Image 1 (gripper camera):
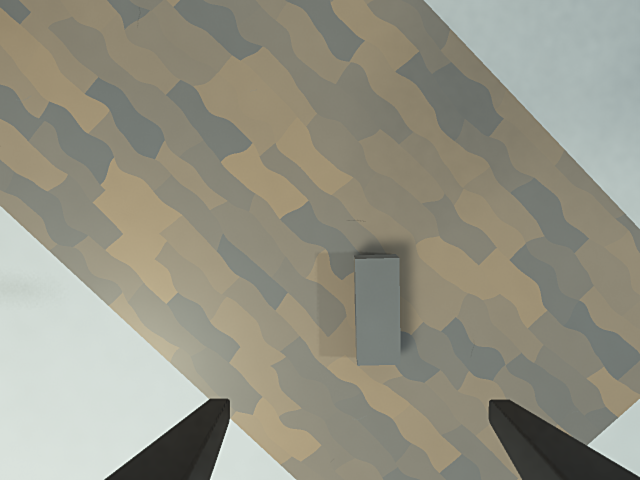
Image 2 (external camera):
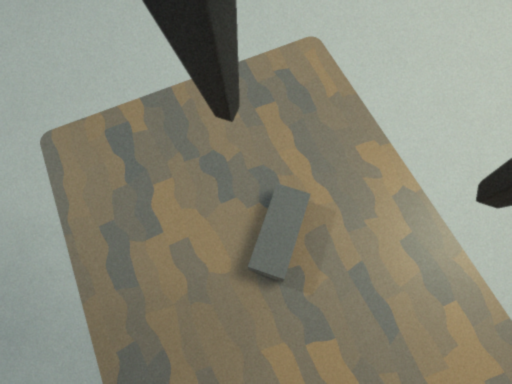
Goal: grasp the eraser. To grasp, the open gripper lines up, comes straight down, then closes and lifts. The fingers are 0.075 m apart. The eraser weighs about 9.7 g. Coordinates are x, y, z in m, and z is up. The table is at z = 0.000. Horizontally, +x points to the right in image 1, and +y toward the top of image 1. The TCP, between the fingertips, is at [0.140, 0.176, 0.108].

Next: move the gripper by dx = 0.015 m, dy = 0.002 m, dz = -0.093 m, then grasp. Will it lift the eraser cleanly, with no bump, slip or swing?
No.

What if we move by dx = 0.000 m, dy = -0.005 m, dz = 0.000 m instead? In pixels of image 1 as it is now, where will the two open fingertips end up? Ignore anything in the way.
[230, 423] and [487, 424]

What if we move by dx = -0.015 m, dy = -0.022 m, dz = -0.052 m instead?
[216, 403] and [406, 403]

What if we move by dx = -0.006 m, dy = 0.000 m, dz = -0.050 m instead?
[236, 351] and [431, 351]

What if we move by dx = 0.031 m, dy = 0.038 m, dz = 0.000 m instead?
[336, 281] and [604, 281]

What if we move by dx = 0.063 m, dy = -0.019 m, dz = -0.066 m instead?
[409, 383] and [589, 384]

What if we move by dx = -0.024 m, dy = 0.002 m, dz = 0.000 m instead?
[146, 401] and [404, 401]

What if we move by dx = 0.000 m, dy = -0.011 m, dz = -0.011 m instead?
[237, 427] and [476, 428]
